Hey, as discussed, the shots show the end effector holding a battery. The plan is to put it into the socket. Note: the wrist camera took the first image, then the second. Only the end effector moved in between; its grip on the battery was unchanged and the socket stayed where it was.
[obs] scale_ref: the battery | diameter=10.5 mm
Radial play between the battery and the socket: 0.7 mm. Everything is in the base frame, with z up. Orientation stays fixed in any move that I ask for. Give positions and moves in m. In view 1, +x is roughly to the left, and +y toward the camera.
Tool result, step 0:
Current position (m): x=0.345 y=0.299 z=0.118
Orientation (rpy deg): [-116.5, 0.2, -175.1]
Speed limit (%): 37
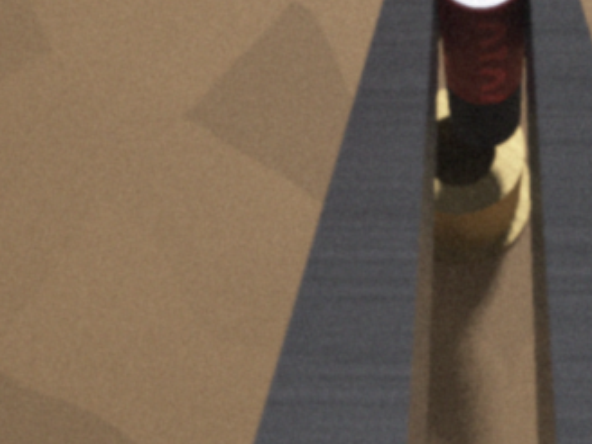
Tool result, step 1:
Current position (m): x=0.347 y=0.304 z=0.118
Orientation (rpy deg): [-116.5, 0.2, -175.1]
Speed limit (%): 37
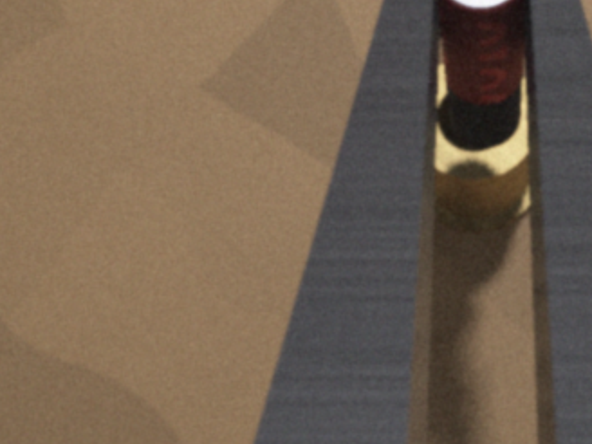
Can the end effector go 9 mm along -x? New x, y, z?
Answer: x=0.338 y=0.304 z=0.118
